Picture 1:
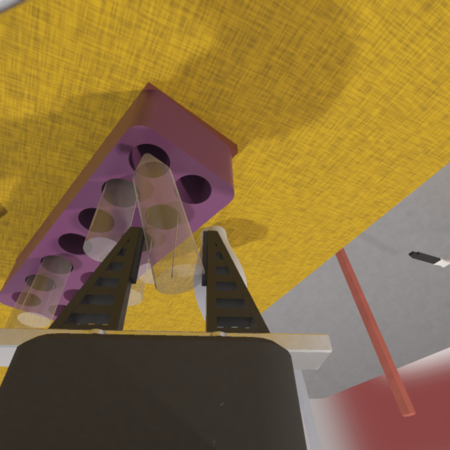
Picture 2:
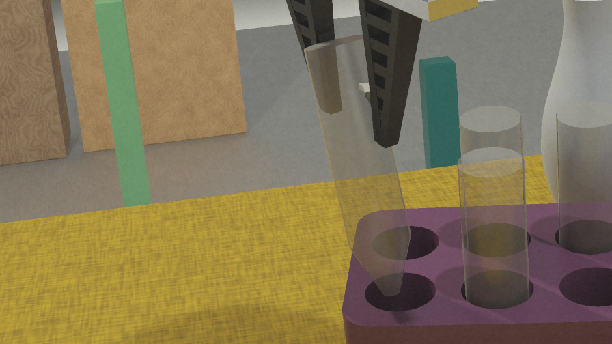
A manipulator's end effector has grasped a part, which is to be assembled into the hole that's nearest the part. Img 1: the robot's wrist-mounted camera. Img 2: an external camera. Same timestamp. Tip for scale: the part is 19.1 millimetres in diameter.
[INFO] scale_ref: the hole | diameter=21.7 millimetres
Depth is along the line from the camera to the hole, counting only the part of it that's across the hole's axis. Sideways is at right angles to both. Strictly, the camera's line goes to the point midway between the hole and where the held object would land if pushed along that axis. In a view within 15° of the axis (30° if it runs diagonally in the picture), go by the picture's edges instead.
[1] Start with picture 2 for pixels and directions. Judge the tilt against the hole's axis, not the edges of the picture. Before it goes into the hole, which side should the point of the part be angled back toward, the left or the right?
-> It should be angled back toward the left.
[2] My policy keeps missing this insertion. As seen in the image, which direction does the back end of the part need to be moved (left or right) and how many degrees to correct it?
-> Right, 6.9 degrees
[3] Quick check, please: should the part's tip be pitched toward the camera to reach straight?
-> No
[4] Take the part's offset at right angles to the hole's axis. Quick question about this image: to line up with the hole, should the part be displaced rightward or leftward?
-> It should be displaced rightward.
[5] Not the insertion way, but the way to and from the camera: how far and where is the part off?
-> 2.5 mm too close to the camera
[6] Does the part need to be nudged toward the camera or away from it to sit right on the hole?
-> Away from it
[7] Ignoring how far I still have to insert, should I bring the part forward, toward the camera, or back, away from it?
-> I should bring it back.
